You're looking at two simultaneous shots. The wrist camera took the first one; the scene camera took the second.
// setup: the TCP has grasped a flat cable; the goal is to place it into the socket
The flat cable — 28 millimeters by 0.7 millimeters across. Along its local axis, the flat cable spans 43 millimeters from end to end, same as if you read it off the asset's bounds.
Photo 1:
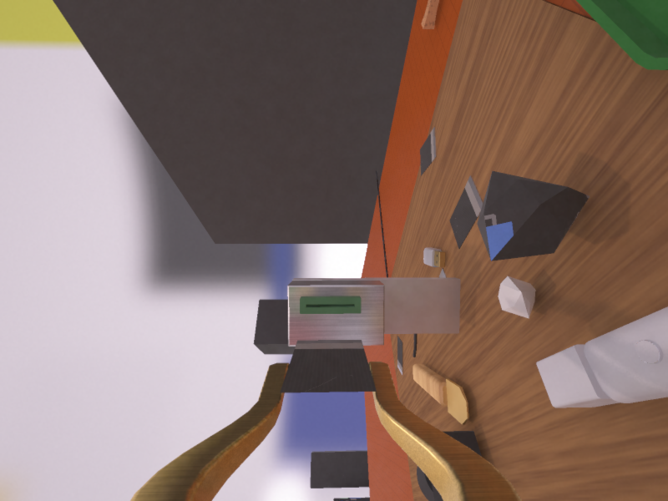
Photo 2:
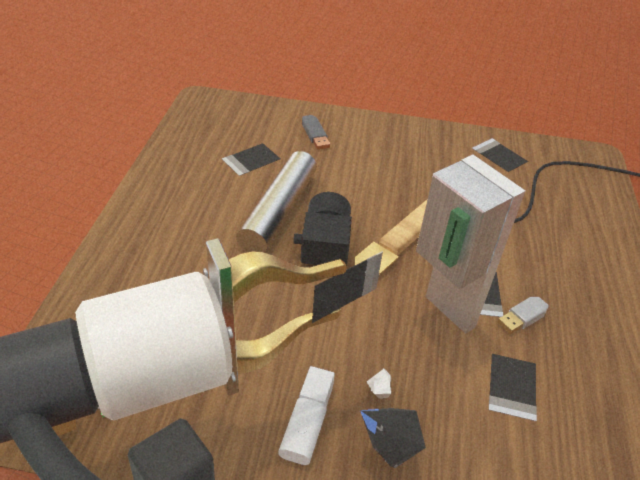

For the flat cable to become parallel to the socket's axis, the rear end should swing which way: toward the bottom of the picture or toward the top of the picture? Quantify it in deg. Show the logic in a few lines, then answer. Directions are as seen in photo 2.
Tip at (379, 270)
30 mm back along its center line: (333, 294)
If it were straight, that would be at (333, 294)
The difference has a component of 0.0 px toward the bottom of the picture
At about 2.01 px/mm, that's 0.0 / 2.01 = 0.0 mm
Its rear end leans asin(0.0 / 30) = 0° that way
Answer: 0°
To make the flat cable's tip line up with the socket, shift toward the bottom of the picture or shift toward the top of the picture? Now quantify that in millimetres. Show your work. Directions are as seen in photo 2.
Tip at (379, 270), socket at (450, 240)
Gap along the axis ≈ 48.8 mm
Pushed straight in, it lands at (445, 235)
Its miss has a component of 6.4 px toward the top of the picture
Scale that way ≈ 1.81 px/mm
Offset = 6.4 / 1.81 = 3.5 mm
Answer: 3.5 mm down
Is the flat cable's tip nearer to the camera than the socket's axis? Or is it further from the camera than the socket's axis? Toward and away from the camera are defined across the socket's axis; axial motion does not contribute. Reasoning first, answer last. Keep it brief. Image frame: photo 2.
Photo 2: tip at (379, 270), socket at (450, 240)
Photo 1: tip at (329, 340), socket at (330, 305)
Let g be the gap along the axis, d the offset away from photo 2's camera, and s the offset downward in photo 2
s ≈ -3.6 mm
In photo 2 it looks 39.7 mm out along the axis: 0.79 g + 0.62 d = 39.7
In photo 1 it looks -0.1 mm across the axis (right is positive): 0.85 d + 0.53 s = -0.1
Solving: g = 48.6 mm, d = 2.1 mm
Answer: further
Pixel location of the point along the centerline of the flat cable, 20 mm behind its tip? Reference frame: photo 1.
(329, 359)
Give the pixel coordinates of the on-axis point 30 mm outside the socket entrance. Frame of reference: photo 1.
(330, 319)
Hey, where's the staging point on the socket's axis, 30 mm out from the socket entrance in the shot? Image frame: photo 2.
(410, 261)
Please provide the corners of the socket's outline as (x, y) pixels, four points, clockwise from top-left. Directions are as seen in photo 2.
(455, 219), (457, 221), (446, 259), (444, 257)
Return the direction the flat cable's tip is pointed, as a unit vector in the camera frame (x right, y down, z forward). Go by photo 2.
[0.80, -0.38, 0.46]
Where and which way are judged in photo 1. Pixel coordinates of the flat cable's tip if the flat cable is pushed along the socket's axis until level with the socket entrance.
(330, 312)
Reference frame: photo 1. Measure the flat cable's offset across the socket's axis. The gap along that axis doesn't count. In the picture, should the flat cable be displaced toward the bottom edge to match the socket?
No
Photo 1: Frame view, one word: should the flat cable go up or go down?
up
